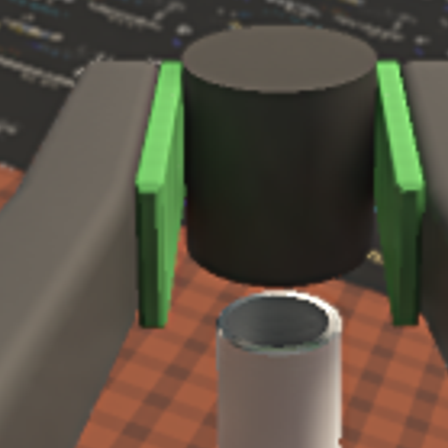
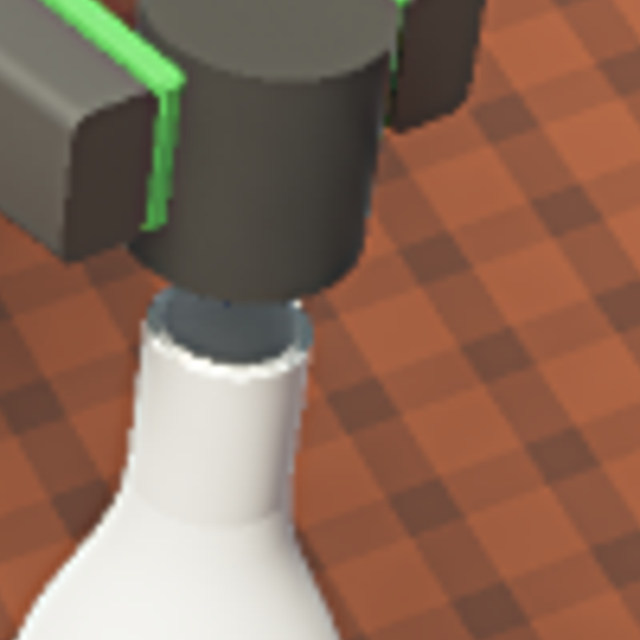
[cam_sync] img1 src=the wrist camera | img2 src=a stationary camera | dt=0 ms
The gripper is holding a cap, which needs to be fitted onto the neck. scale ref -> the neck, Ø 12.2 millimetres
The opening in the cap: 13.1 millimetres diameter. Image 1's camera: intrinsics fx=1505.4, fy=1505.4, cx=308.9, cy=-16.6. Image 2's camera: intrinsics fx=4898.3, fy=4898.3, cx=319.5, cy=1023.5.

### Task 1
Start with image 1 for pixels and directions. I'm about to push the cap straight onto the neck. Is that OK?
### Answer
Yes. It's lined up and straight, so push it straight on.
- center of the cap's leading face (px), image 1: (279, 244)
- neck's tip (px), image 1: (278, 320)
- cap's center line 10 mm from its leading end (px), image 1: (279, 148)
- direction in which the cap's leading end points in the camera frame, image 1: [-0.01, 0.96, 0.30]
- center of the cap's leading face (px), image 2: (239, 229)
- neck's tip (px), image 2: (229, 323)
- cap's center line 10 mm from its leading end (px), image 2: (255, 113)
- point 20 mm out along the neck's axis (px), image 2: (260, 95)
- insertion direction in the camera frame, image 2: [-0.12, 0.69, 0.71]
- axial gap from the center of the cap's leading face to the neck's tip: 8 mm
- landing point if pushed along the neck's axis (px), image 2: (227, 322)
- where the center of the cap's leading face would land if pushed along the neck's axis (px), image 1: (279, 321)
